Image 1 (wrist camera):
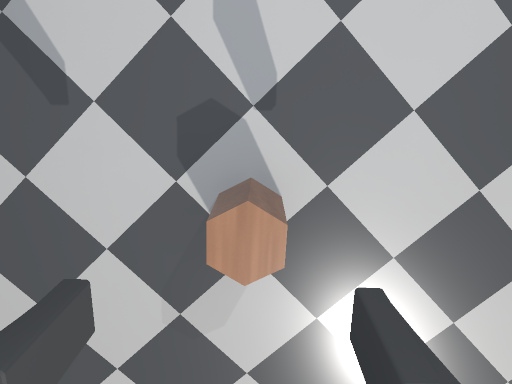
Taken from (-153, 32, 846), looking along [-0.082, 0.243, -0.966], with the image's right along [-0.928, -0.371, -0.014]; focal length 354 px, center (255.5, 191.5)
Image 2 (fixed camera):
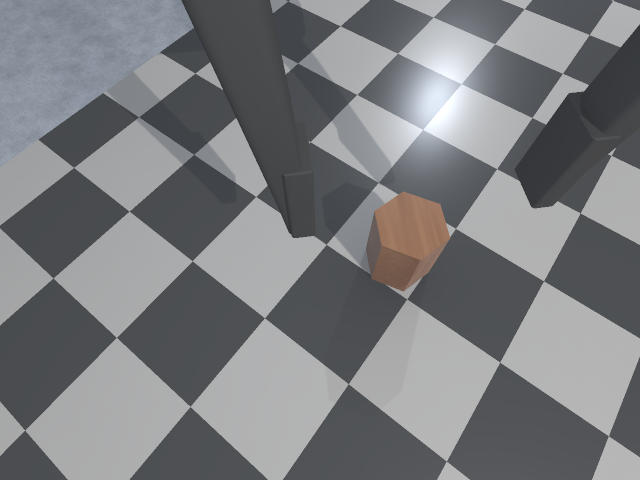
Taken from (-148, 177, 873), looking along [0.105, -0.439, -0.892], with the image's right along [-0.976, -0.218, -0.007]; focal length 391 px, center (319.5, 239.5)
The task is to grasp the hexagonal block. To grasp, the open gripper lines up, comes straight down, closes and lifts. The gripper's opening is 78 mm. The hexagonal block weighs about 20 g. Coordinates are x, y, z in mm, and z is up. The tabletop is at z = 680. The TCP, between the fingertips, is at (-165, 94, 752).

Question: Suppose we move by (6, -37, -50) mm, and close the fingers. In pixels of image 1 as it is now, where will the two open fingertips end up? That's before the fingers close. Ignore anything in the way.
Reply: (158, 159) and (348, 164)

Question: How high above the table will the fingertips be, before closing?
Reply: 23 mm

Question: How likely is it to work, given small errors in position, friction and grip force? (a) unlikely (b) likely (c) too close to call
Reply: a
